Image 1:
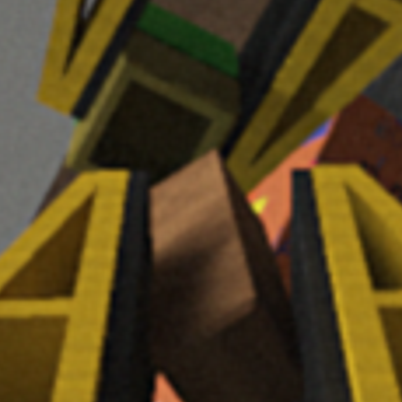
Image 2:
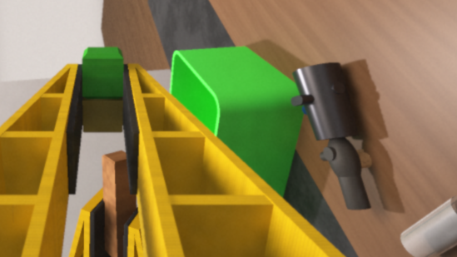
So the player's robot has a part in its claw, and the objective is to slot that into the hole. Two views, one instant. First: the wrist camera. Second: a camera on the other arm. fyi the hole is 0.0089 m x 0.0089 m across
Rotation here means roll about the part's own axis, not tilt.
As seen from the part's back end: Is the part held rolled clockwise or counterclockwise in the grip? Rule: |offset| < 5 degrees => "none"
Counterclockwise
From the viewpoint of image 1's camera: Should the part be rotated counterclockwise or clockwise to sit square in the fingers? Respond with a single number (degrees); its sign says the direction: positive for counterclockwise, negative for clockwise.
-31
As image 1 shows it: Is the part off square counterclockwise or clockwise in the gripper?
Counterclockwise
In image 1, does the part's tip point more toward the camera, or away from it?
Away
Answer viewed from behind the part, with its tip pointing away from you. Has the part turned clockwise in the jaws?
No
